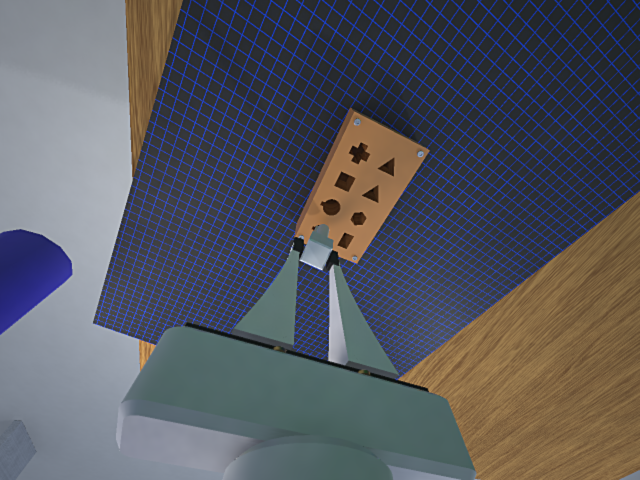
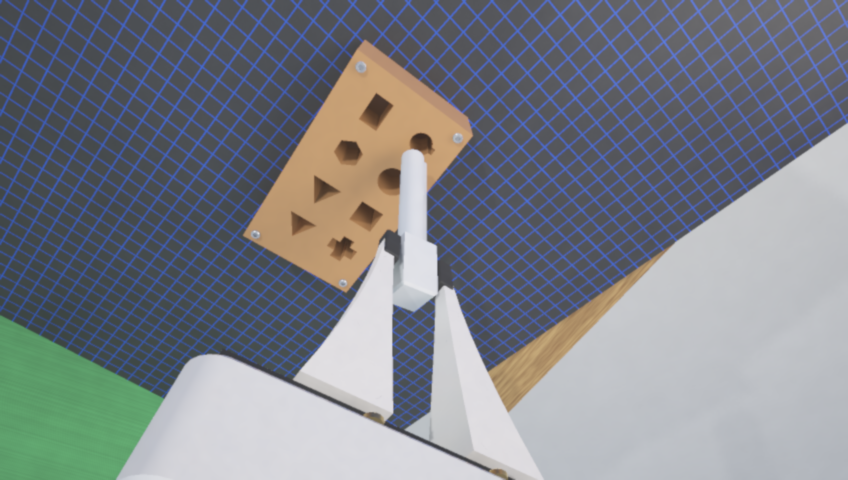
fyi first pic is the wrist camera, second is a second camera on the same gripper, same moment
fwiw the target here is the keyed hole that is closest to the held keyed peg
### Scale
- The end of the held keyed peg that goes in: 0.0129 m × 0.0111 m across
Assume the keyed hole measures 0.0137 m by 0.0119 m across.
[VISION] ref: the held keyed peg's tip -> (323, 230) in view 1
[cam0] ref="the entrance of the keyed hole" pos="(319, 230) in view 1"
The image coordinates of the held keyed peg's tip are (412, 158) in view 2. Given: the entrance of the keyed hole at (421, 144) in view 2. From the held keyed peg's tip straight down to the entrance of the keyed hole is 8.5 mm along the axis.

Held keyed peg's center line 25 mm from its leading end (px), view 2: (411, 193)
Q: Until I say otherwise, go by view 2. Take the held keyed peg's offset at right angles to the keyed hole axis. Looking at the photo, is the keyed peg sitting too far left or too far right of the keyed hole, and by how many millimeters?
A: Too far left, 4.0 mm
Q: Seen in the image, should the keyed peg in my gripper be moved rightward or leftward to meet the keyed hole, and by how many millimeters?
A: Rightward, 4.0 mm
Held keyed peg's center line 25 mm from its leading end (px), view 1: (321, 235)
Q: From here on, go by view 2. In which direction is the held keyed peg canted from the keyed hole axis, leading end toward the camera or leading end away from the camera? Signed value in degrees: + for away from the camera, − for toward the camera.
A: -19
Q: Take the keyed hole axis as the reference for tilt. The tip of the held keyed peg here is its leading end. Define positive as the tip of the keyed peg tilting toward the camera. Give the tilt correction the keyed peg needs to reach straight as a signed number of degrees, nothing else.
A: -19
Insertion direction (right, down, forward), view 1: [0.00, -0.51, 0.86]
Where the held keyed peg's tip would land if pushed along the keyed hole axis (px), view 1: (323, 225)
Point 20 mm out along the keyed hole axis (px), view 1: (319, 241)
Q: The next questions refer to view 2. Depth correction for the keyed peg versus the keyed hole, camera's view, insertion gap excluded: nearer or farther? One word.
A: nearer
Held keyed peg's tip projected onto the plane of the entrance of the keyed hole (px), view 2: (413, 152)
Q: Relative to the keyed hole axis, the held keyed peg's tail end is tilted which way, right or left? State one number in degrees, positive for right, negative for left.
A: 1
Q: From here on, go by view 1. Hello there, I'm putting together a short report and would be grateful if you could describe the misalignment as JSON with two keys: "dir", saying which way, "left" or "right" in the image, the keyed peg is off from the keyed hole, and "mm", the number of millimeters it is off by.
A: {"dir": "right", "mm": 3.2}
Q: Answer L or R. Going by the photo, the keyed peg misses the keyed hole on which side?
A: R
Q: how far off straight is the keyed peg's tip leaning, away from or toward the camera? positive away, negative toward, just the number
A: +18°
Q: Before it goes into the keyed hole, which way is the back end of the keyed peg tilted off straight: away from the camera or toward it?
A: The back end is tilted 18° toward the camera.
